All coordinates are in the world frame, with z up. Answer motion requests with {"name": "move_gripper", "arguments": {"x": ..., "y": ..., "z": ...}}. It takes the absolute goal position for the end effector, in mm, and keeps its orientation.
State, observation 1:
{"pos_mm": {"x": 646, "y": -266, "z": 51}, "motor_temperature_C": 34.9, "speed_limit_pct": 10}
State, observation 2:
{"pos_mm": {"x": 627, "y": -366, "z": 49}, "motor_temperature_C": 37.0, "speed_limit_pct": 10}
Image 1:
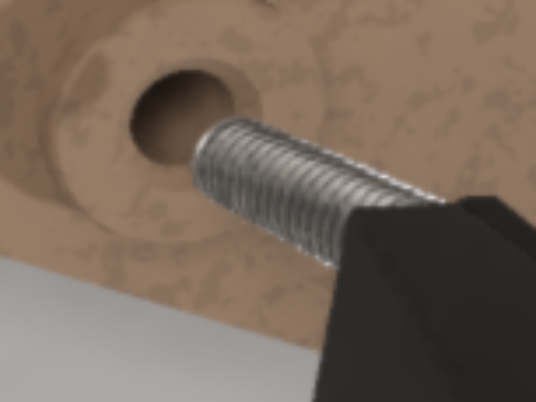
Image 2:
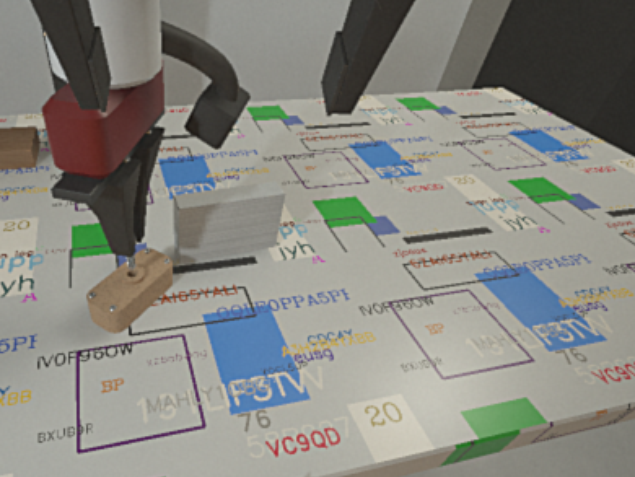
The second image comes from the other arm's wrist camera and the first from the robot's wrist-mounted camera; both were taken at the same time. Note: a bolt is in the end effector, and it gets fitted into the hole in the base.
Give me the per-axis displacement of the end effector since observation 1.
{"x": -19, "y": -100, "z": -2}
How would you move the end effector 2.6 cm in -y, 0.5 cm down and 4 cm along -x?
{"name": "move_gripper", "arguments": {"x": 587, "y": -392, "z": 44}}
